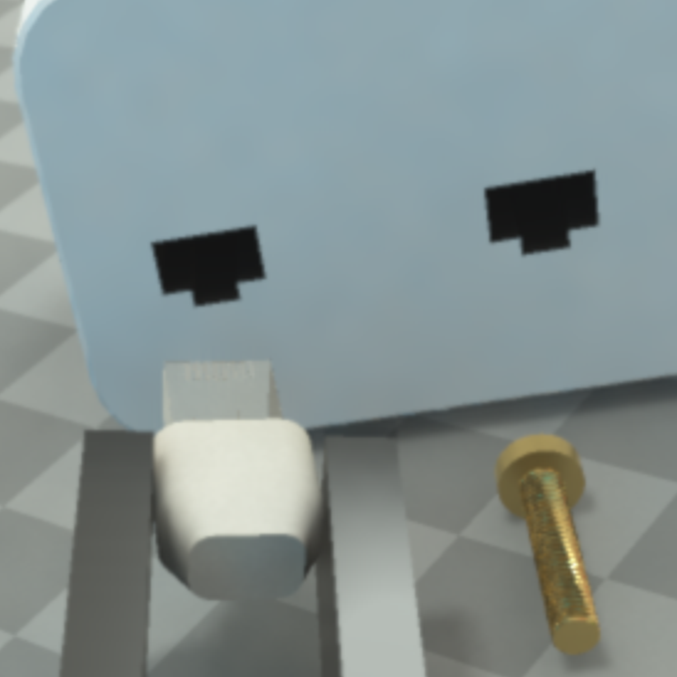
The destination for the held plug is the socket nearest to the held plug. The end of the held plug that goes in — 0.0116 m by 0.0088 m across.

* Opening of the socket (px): (208, 260)
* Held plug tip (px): (216, 385)
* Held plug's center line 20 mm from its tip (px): (233, 491)
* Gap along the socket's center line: 14.9 mm
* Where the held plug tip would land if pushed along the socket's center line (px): (216, 315)
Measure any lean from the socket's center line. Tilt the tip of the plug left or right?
Right
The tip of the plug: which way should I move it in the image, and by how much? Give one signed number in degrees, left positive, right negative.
-5.4°
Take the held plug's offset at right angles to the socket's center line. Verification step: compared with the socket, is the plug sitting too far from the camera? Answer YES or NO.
YES
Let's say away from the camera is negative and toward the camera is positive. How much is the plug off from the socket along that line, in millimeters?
-7.2 mm
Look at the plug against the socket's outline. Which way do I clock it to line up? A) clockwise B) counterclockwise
B
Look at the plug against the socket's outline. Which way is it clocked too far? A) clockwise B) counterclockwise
A
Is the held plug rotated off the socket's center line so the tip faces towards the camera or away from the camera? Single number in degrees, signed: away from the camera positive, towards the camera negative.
0.6
